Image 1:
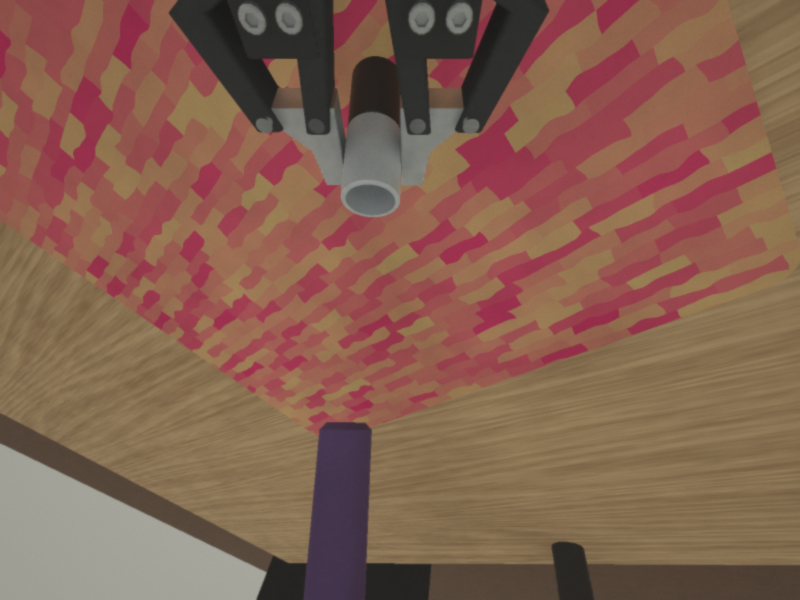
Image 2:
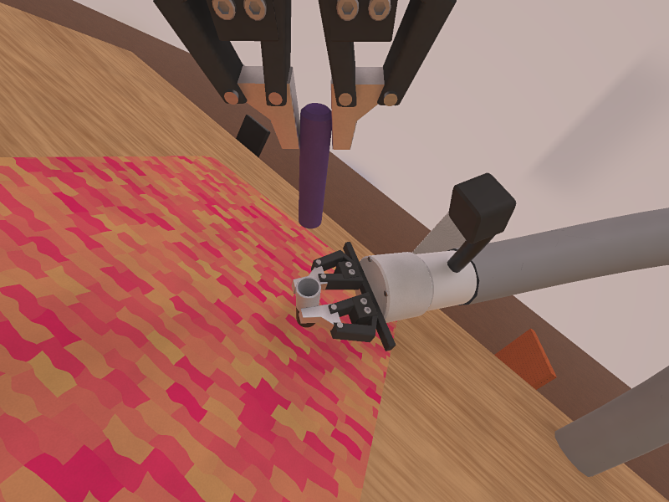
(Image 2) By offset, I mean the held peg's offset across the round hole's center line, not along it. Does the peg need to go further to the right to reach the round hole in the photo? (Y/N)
Y
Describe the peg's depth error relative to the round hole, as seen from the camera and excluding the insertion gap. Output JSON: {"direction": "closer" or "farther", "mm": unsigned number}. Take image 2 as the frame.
{"direction": "farther", "mm": 3}
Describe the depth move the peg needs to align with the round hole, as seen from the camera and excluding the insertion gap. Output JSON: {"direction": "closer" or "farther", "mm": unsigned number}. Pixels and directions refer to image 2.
{"direction": "closer", "mm": 3}
